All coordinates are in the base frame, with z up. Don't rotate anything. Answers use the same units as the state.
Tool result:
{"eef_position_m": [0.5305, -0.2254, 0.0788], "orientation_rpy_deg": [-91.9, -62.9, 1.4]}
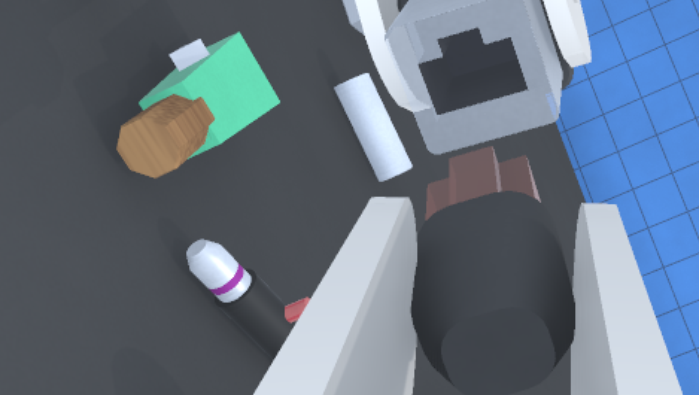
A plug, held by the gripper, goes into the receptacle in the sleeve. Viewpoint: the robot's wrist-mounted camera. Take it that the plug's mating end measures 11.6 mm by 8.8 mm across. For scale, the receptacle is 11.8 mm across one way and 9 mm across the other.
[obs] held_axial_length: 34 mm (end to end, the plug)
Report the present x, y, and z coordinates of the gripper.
[0.5305, -0.2254, 0.0788]
